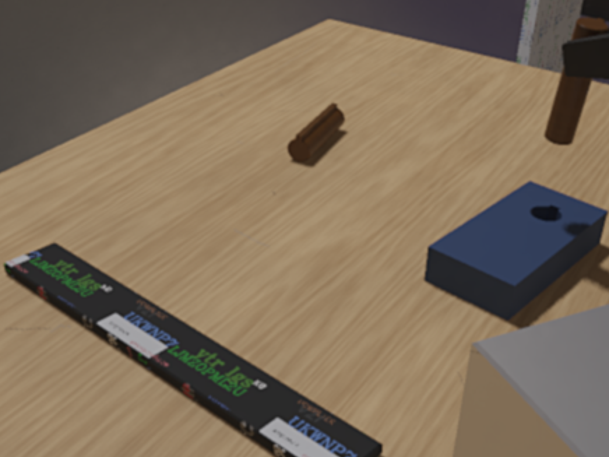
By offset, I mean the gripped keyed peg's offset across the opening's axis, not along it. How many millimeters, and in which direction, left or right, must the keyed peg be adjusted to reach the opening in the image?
1.2 mm, right
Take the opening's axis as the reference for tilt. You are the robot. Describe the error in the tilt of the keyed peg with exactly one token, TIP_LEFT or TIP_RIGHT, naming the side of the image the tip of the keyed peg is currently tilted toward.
TIP_LEFT
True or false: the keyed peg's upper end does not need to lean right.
true
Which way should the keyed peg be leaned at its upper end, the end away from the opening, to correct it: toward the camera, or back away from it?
Back away from it
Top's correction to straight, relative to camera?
3° away from the camera.
